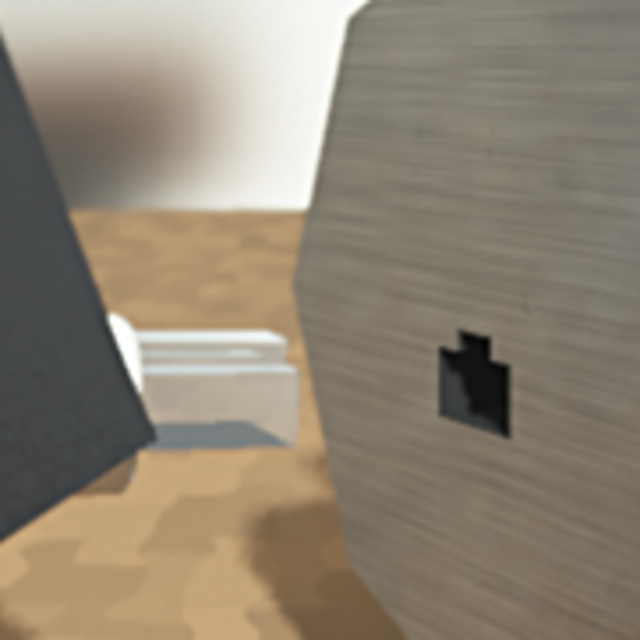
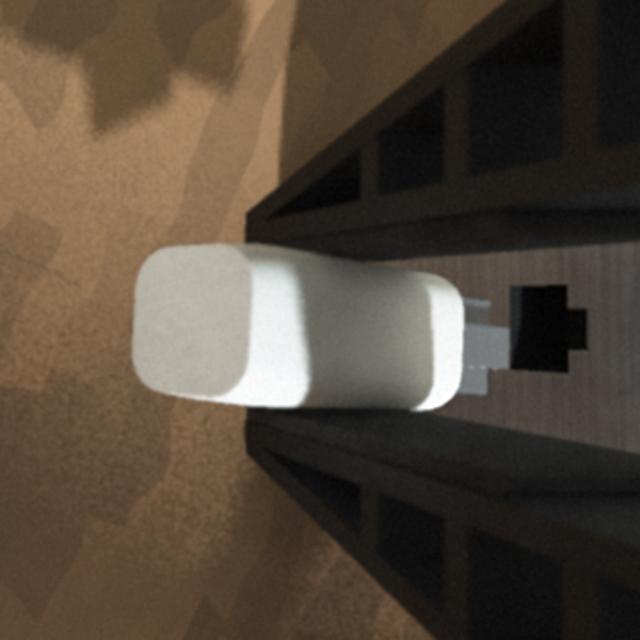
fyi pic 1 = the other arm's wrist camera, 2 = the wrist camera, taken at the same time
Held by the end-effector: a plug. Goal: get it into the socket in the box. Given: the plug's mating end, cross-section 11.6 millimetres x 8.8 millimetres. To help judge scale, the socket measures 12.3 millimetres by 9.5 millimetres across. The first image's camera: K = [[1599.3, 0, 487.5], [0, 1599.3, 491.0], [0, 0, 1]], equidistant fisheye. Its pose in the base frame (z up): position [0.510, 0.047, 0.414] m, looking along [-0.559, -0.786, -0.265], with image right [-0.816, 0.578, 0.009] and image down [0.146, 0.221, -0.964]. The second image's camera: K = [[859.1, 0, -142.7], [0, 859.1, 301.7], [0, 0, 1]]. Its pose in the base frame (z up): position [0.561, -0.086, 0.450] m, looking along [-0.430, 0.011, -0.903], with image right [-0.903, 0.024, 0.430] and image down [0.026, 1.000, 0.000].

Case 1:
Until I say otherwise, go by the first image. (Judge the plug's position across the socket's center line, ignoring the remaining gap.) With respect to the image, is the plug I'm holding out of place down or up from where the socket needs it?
up
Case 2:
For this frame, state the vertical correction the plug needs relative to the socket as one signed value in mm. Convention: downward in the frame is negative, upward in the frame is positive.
-2.0 mm
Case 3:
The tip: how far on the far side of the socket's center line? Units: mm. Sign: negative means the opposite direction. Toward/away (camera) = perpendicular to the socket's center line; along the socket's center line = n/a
-1.9
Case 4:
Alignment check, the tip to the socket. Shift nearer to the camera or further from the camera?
further
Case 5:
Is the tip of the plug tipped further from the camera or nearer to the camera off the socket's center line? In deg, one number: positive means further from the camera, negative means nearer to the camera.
-5
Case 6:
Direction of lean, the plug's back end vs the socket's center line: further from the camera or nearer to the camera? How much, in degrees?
5° further
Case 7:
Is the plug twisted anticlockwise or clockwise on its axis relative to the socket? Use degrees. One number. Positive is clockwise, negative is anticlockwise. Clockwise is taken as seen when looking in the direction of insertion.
0
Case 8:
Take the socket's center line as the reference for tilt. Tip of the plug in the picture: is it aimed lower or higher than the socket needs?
lower
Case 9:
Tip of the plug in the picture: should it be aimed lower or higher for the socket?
higher
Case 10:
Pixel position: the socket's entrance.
(473, 391)
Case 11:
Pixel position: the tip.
(274, 397)
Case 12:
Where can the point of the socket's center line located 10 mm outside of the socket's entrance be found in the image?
(386, 403)
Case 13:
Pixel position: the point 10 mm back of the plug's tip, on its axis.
(169, 399)
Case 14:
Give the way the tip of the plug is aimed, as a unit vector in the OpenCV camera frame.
[0.87, -0.04, 0.50]
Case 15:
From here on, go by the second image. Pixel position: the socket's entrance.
(538, 328)
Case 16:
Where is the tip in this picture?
(460, 346)
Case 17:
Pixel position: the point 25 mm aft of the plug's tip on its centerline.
(347, 335)
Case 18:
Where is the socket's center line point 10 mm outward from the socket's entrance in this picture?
(497, 331)
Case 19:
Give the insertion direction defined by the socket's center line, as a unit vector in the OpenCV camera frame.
[0.90, -0.03, 0.43]
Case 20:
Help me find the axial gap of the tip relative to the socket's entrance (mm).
22.7
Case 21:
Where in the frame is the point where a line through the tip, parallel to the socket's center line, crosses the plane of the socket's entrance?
(557, 338)
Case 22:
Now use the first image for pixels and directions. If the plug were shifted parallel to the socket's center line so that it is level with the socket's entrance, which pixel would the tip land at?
(482, 370)
